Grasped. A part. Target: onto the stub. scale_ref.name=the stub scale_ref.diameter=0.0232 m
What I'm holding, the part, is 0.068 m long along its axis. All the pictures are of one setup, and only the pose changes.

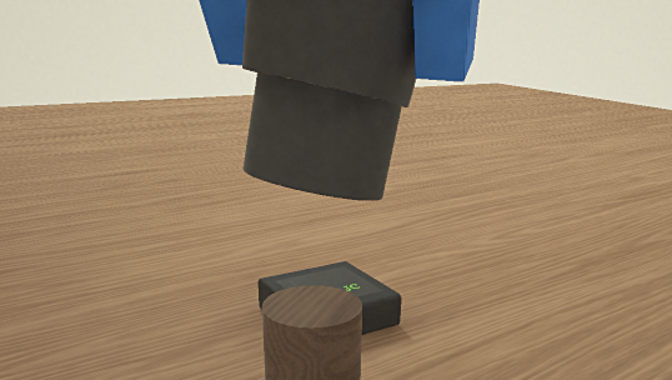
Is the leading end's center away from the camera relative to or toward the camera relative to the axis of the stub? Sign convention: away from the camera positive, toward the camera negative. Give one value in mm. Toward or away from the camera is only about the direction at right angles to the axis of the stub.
2
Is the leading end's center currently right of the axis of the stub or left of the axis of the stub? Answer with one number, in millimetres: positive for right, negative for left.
1

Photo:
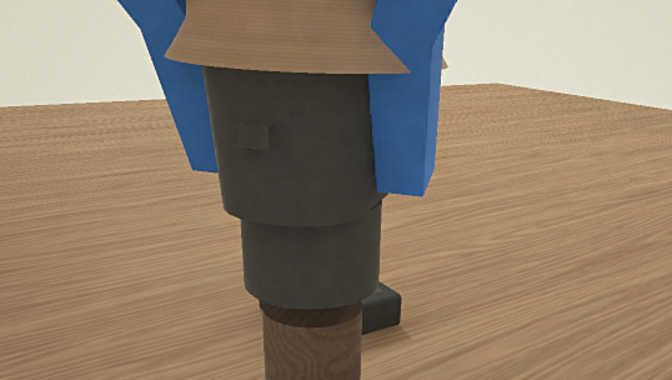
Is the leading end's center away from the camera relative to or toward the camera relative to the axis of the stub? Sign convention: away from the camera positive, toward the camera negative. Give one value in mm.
0
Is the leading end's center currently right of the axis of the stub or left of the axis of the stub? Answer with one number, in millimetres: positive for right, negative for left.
0

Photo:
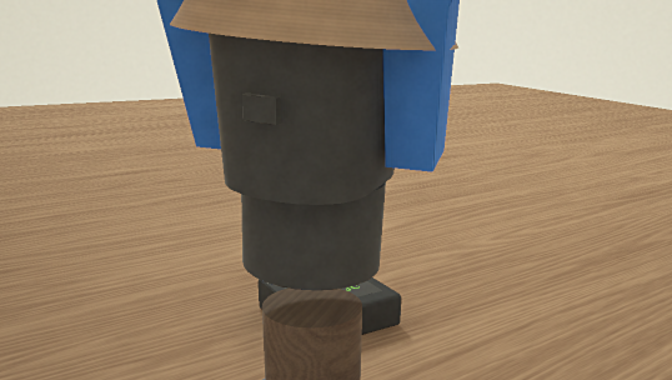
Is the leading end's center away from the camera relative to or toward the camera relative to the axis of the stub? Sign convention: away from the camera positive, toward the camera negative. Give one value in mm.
0
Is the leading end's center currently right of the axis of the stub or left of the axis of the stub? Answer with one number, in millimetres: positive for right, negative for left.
0

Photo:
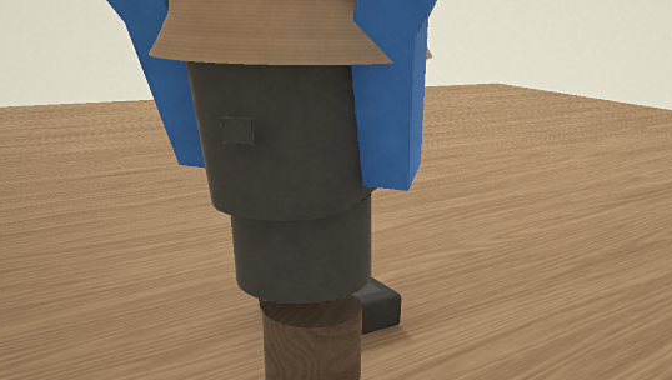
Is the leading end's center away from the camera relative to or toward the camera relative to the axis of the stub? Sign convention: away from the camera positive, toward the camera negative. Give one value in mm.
1
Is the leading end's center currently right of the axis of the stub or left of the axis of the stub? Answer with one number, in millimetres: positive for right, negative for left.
-2

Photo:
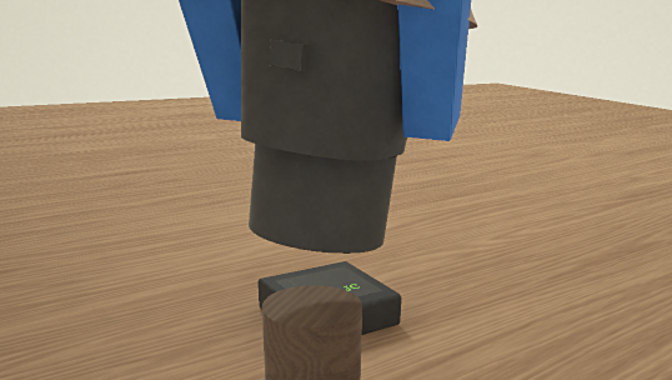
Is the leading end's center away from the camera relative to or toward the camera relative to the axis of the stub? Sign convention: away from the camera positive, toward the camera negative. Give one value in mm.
3
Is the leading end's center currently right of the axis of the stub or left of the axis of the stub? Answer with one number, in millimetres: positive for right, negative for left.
1

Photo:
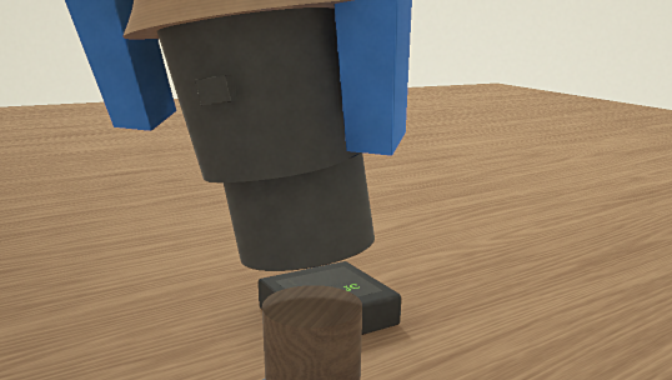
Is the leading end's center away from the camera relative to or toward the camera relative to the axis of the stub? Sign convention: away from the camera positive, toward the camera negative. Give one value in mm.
2
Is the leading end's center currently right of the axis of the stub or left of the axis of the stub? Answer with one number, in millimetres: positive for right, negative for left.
-1

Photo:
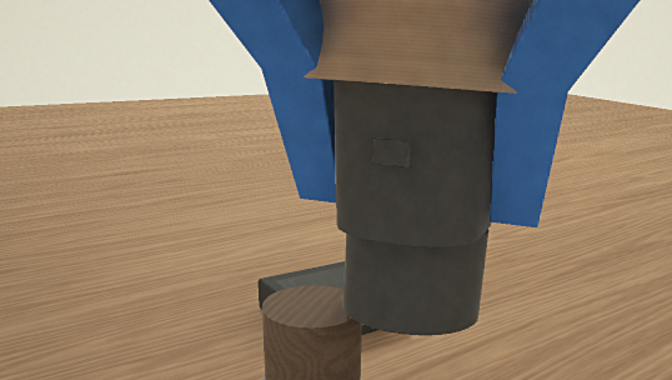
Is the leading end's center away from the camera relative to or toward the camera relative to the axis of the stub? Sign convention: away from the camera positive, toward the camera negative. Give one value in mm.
-6
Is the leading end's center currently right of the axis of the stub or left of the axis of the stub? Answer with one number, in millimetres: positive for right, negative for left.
22

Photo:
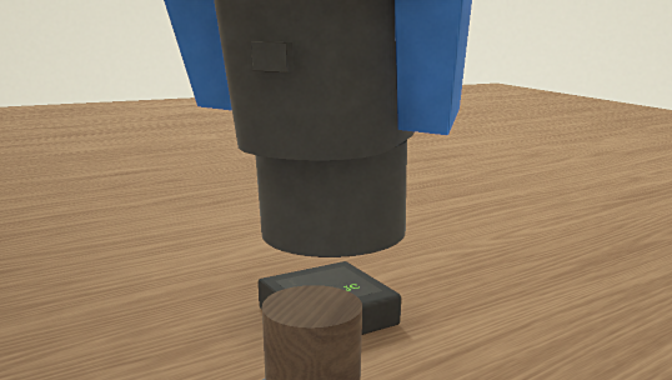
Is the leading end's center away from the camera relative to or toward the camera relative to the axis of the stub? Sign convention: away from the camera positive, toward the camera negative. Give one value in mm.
-5
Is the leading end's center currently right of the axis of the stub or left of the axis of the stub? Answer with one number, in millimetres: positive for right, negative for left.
5
